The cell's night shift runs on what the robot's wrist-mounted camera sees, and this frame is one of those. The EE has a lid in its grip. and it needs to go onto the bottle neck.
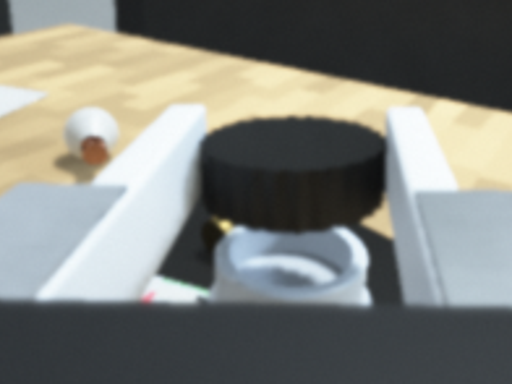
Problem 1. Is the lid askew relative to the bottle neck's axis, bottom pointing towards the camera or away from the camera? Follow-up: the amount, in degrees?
Towards, 5°

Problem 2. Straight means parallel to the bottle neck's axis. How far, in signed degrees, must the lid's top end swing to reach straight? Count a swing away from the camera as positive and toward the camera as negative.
-5°

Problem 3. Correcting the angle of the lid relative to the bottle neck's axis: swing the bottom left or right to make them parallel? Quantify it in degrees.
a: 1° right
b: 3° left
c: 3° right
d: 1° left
b

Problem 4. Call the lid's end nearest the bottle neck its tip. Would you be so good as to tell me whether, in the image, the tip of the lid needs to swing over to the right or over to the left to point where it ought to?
It needs to swing 3° over to the left.

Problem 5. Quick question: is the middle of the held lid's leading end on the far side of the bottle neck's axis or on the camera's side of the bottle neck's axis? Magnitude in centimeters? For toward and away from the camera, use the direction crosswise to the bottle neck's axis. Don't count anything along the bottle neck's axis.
Camera's side, 0.66 cm

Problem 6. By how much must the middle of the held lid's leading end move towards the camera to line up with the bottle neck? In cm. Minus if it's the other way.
-0.66
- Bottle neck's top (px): (291, 250)
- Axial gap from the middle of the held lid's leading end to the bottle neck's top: 2.19 cm
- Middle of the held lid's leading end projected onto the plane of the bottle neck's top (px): (291, 262)
